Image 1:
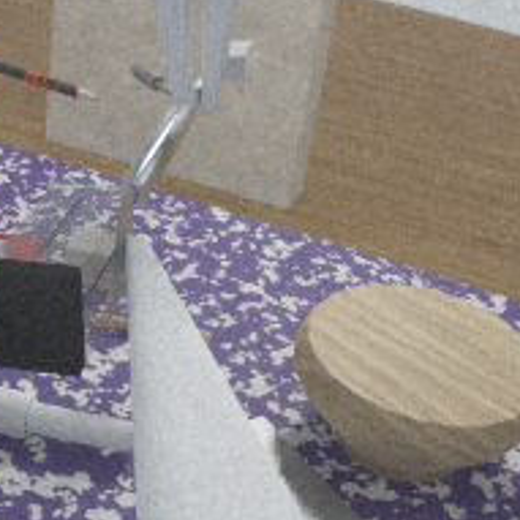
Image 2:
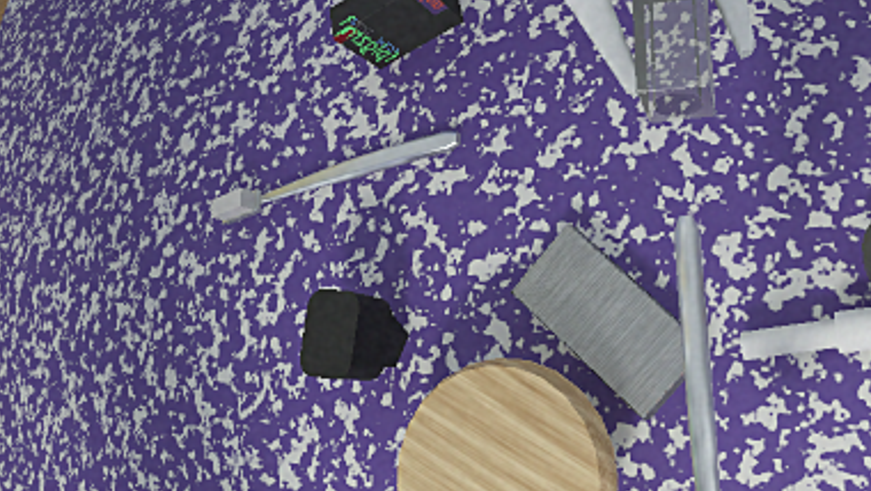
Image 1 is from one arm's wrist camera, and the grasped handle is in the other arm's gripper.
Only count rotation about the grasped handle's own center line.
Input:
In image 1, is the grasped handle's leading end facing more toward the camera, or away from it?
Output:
toward
